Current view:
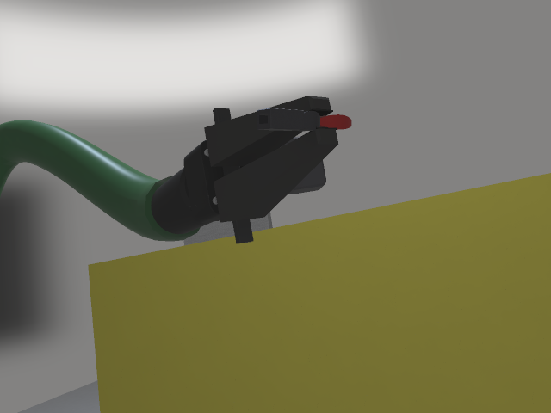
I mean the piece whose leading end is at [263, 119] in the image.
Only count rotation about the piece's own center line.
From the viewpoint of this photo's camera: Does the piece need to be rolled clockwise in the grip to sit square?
No
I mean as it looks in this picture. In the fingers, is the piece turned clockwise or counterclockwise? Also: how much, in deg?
18.7° clockwise
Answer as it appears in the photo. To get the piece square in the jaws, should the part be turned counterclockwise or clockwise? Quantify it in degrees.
18.7° counterclockwise
